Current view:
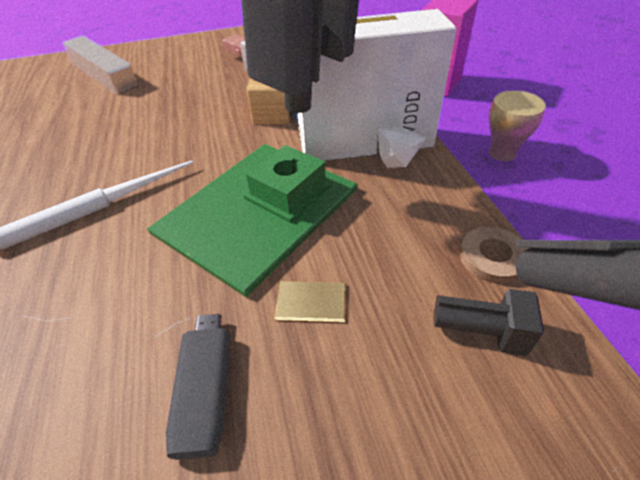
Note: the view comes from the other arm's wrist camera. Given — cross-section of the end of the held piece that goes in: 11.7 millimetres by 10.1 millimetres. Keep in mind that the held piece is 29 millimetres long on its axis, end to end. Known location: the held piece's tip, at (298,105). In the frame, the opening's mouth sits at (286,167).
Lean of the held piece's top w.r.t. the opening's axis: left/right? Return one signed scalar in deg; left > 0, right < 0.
-5
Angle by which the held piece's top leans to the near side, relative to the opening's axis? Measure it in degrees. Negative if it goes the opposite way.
5
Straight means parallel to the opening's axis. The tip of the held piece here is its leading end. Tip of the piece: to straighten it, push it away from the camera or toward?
Toward
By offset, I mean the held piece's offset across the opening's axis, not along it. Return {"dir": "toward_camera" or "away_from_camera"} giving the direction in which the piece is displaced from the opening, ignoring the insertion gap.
{"dir": "away_from_camera"}
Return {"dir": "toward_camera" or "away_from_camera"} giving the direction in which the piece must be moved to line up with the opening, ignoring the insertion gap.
{"dir": "toward_camera"}
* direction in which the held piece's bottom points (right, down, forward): [-0.05, 0.62, 0.78]
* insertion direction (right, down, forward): [0.04, 0.68, 0.73]
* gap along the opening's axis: 2.29 cm
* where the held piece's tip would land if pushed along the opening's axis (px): (302,156)
